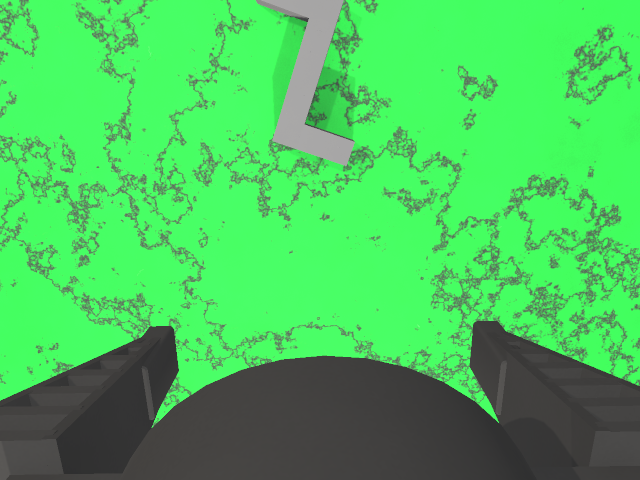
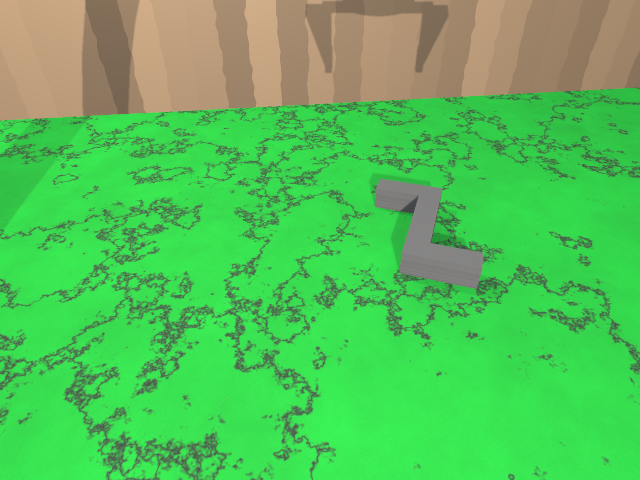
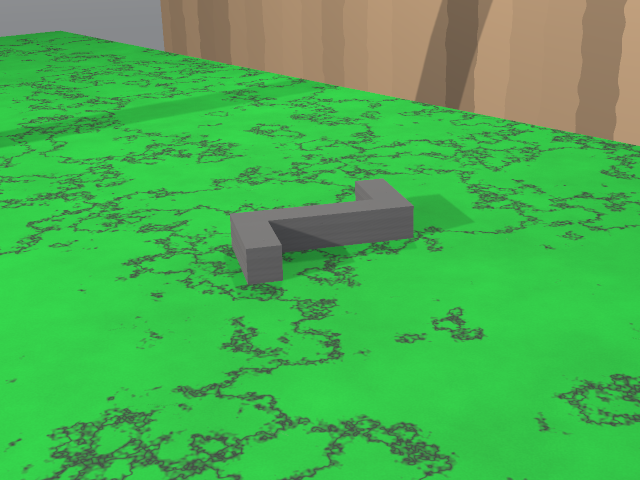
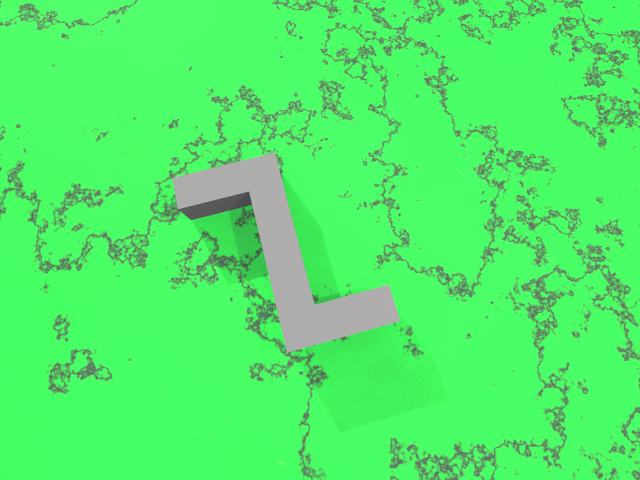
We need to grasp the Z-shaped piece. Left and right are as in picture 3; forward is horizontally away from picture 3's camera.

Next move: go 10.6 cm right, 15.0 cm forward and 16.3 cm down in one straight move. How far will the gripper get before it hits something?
All the way
